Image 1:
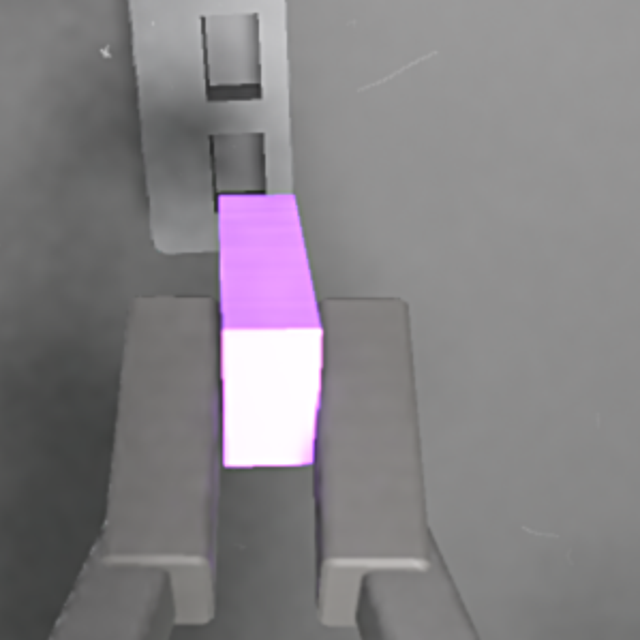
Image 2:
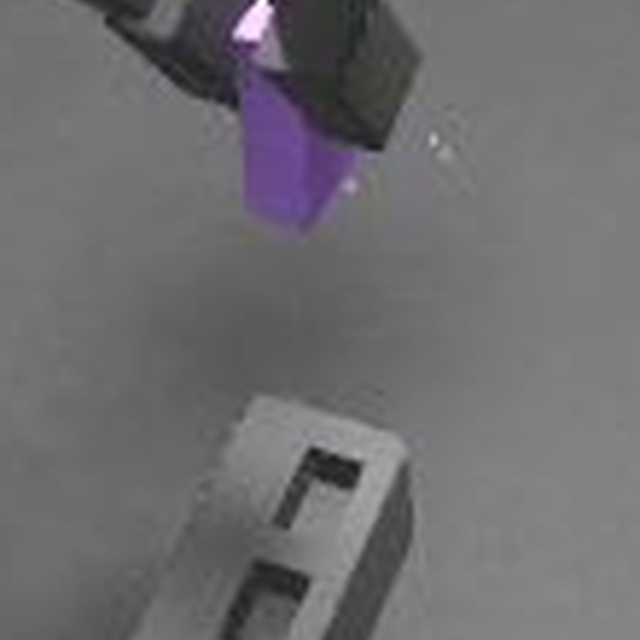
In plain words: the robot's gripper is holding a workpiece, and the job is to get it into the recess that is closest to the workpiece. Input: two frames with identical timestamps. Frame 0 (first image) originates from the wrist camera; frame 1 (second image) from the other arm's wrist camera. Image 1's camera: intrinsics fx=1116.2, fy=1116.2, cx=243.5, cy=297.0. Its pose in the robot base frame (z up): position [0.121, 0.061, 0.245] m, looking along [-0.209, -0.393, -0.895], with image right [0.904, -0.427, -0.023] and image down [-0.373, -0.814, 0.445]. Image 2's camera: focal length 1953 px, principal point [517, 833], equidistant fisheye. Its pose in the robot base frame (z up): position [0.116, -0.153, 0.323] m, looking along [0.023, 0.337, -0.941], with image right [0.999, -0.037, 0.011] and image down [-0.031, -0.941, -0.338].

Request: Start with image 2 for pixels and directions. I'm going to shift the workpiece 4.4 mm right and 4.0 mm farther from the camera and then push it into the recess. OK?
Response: Not yet. That move goes the wrong way. Swing the workpiece's tail end 3 degrees left, pivoting on its tip. Roll it 3 degrees counterclockwise, as seen from its tail end. Move the workpiece 4.4 mm left and 4.0 mm farther from the camera. Then guide it straight in.
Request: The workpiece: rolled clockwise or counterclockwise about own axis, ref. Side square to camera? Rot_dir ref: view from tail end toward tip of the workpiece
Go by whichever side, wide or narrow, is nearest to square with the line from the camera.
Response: clockwise
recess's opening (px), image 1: [231, 58]
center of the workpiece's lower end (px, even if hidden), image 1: [256, 250]
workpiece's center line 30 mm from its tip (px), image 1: [268, 373]
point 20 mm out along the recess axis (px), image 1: [228, 87]
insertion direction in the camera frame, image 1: [0.02, -0.45, 0.90]
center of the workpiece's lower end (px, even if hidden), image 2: [303, 183]
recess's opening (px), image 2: [318, 493]
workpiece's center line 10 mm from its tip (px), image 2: [301, 136]
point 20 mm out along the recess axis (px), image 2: [308, 432]
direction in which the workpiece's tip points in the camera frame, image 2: [-0.06, 0.32, 0.94]
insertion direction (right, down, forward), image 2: [-0.01, 0.34, 0.94]
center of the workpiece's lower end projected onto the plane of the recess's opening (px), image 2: [347, 509]
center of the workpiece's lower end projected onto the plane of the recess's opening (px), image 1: [262, 63]
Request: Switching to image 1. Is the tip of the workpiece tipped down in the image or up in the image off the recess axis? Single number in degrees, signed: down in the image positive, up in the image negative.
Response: 0
